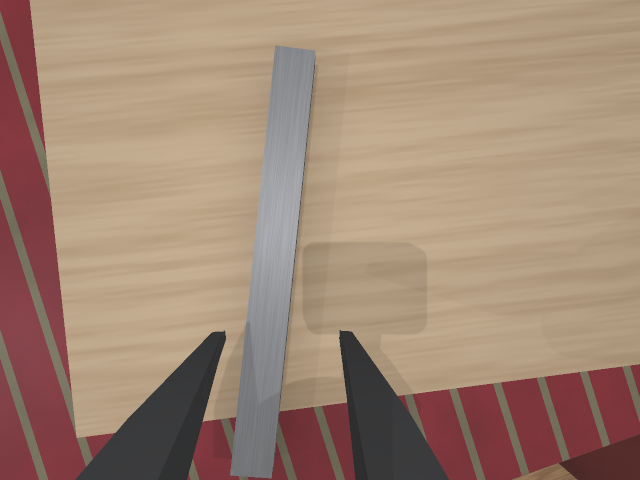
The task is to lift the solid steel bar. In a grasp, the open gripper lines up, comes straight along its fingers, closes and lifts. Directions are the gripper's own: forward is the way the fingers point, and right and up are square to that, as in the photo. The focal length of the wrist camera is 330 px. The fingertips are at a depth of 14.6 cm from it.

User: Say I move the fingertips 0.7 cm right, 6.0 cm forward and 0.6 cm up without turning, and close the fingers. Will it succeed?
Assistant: No.
